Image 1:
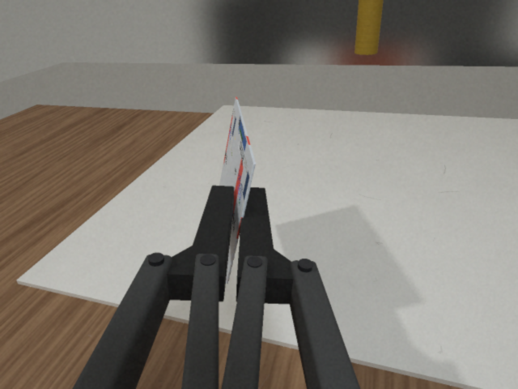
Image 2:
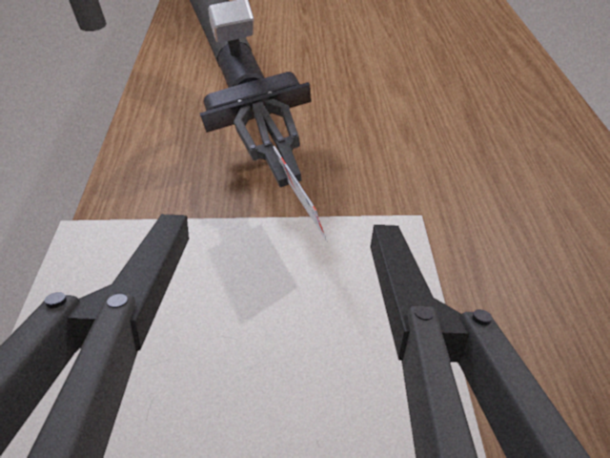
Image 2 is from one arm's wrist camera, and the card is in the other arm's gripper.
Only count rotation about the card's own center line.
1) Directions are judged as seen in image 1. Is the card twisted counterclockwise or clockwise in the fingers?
clockwise

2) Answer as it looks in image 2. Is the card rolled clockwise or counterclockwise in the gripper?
counterclockwise

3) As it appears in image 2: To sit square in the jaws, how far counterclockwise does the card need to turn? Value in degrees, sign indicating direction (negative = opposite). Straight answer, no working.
-9
